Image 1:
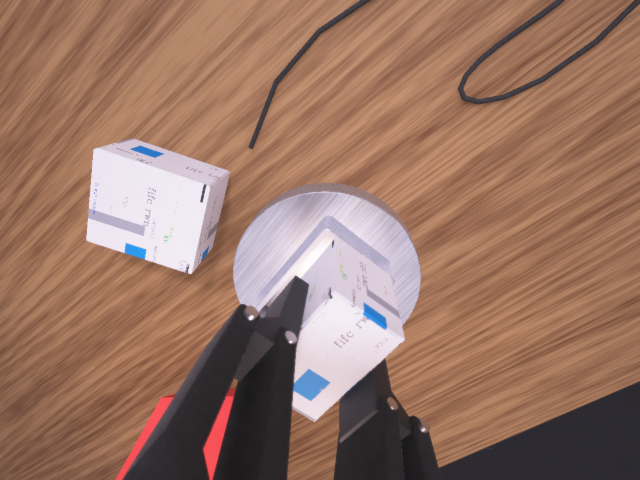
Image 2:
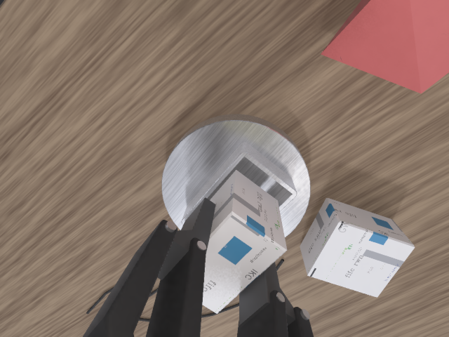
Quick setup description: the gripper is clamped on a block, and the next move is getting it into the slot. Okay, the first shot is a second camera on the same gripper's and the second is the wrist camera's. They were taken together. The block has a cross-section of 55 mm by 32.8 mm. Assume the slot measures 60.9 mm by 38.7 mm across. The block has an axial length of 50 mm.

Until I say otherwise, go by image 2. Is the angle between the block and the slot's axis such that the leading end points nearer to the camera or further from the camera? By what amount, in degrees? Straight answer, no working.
0°
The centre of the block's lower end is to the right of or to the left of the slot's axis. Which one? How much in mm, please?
4.4 mm left
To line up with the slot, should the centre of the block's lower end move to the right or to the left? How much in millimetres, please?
4.4 mm right
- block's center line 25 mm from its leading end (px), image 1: (326, 323)
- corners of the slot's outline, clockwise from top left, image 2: (244, 156), (292, 194), (230, 253), (185, 222)
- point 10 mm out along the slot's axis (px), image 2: (236, 217)
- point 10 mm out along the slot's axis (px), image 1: (317, 311)
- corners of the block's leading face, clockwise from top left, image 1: (337, 237), (387, 274), (320, 342), (273, 311)
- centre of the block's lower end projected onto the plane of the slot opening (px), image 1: (328, 293)
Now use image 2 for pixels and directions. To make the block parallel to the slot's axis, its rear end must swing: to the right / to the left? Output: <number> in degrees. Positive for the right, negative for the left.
1
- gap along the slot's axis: 0.3 mm
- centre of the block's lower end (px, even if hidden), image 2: (229, 214)
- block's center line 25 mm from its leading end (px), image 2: (227, 237)
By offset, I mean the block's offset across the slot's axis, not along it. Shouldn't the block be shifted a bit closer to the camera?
Yes
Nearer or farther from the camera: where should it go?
nearer
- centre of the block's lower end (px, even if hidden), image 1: (328, 293)
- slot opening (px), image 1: (319, 300)
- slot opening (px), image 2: (237, 208)
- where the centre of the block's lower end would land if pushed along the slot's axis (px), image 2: (229, 214)
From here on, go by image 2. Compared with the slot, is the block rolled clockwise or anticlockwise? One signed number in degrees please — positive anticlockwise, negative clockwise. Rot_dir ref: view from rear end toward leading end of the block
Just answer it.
1
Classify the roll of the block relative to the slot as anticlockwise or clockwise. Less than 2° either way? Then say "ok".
ok
